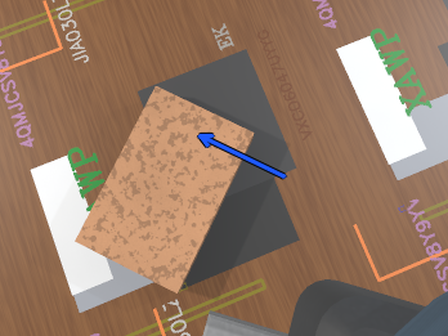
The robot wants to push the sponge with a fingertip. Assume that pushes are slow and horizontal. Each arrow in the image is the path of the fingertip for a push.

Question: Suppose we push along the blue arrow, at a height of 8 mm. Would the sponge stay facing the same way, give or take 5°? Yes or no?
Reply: No
